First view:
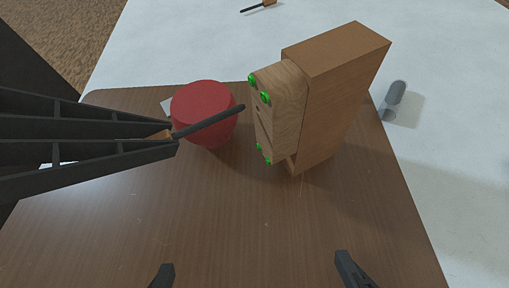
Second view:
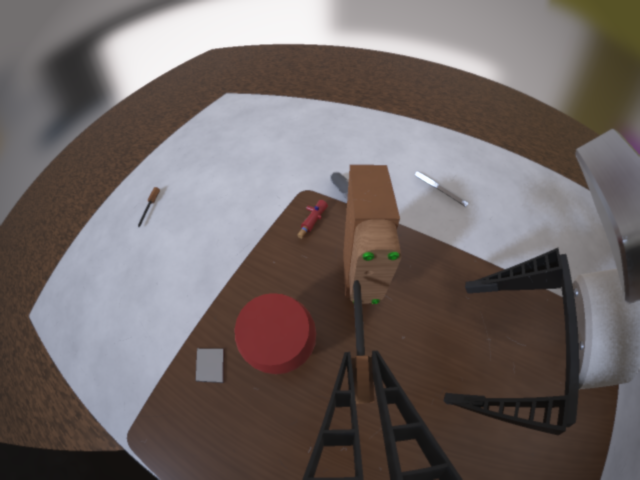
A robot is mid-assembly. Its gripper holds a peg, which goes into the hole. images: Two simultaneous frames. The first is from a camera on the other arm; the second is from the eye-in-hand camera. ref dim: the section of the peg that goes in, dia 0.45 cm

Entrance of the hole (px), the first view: (258, 109)
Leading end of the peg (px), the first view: (244, 105)
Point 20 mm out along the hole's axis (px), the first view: (226, 124)
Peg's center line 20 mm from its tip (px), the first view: (213, 119)
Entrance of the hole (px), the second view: (368, 272)
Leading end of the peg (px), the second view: (356, 281)
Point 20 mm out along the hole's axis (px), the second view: (371, 304)
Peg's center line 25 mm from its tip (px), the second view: (359, 321)
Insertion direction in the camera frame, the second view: [-0.01, -0.82, 0.57]
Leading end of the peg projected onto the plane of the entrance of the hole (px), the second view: (356, 273)
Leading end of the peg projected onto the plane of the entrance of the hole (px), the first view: (252, 102)

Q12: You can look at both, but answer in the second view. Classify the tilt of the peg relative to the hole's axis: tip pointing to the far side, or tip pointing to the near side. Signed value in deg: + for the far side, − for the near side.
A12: 0

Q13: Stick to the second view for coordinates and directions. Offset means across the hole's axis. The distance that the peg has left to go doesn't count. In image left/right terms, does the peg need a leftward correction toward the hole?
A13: No

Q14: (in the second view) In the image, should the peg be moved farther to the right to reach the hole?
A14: Yes

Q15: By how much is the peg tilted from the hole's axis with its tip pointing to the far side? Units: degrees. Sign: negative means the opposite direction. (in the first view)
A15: 0
